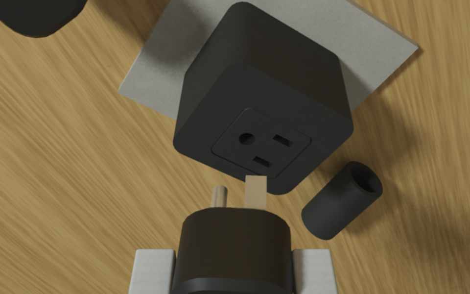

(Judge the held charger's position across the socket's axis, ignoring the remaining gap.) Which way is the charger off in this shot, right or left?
It's off to the left.
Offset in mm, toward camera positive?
5 mm
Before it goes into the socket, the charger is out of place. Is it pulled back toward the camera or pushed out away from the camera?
Pulled back
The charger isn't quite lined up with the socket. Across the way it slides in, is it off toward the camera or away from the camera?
toward
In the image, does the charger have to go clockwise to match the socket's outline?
Yes.
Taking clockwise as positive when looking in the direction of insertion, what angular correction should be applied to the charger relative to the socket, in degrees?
31.9°
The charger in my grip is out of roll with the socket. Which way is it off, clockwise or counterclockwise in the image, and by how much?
Counterclockwise, by 31.9°.
